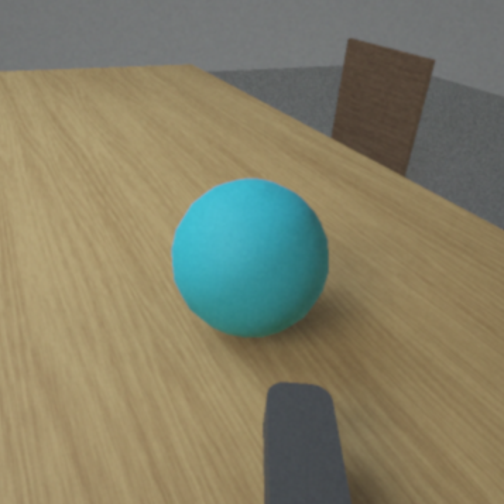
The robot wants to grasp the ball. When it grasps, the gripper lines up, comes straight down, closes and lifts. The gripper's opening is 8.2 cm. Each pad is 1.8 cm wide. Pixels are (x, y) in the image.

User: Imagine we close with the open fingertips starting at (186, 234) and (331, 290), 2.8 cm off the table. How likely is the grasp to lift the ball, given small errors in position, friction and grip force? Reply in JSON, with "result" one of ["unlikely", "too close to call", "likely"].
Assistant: {"result": "likely"}
